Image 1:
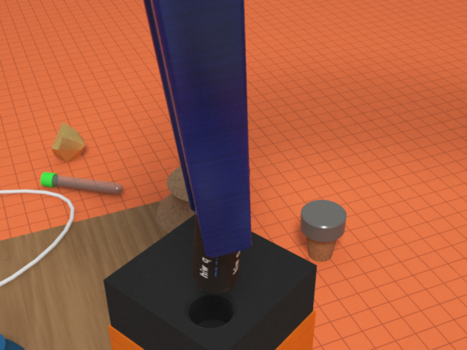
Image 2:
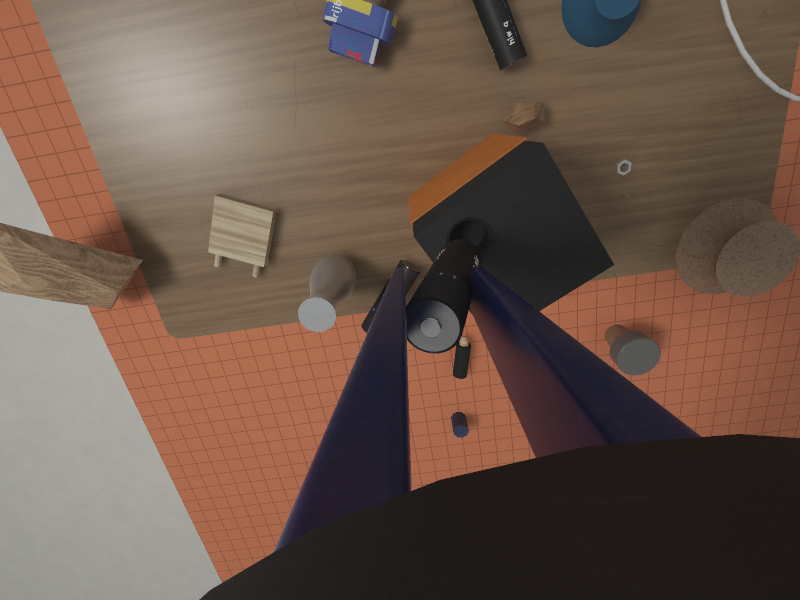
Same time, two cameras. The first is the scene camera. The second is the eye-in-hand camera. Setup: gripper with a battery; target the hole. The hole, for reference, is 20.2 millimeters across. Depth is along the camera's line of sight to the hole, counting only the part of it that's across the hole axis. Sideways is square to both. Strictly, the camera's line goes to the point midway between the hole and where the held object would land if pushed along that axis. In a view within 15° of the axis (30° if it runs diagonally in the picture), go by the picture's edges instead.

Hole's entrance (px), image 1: (211, 308)
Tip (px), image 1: (215, 274)
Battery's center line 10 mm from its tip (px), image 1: (216, 260)
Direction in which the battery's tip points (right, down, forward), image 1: [-0.06, 0.66, 0.75]
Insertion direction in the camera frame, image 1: [0.01, 0.82, 0.58]
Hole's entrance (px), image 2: (470, 241)
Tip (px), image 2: (460, 260)
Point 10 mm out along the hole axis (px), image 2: (473, 246)
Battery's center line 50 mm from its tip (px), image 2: (440, 306)
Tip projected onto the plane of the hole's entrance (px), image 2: (453, 242)
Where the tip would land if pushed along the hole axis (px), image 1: (217, 321)
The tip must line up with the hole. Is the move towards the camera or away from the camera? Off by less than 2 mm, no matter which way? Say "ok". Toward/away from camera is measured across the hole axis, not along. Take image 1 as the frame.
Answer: Away
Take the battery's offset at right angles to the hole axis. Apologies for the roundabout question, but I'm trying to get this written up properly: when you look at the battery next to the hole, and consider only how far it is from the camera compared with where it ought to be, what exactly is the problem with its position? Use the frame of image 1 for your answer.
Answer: It's too close to the camera
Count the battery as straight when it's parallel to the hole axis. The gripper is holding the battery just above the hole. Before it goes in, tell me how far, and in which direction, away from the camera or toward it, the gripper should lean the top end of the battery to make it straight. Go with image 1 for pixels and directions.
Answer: 14.1 degrees, away from the camera
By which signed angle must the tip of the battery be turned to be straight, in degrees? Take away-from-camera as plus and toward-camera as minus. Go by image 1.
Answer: -14.1°
